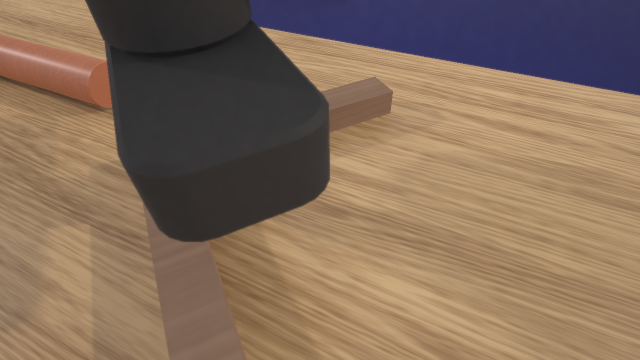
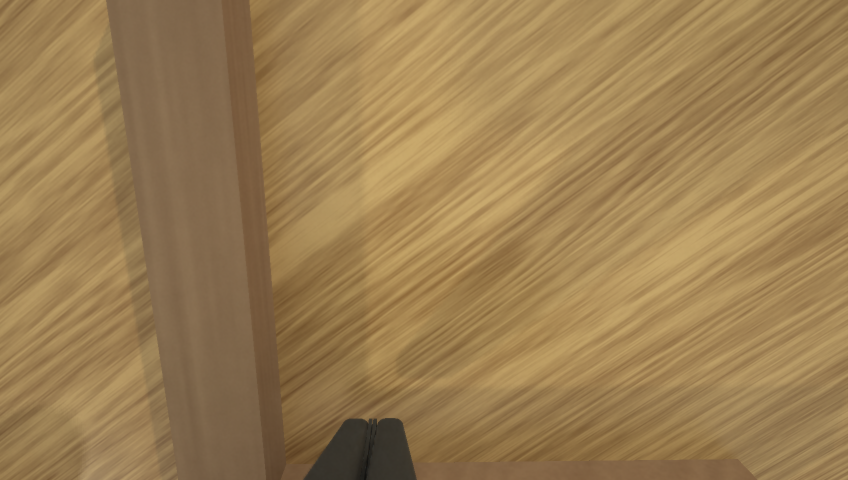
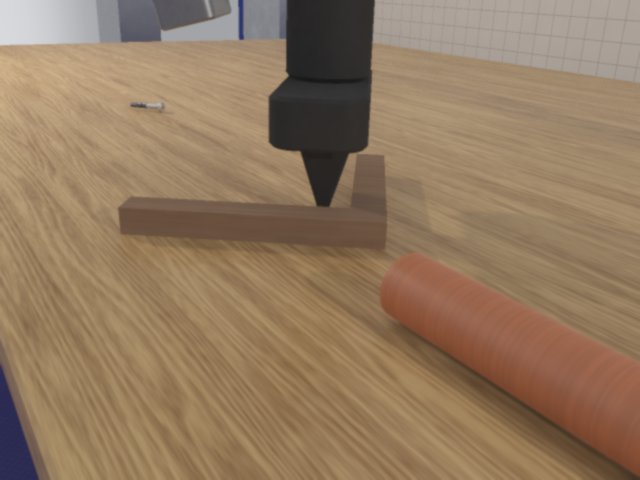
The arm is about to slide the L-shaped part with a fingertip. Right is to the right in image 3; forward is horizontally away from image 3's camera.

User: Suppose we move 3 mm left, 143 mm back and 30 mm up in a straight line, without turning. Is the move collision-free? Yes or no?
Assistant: No
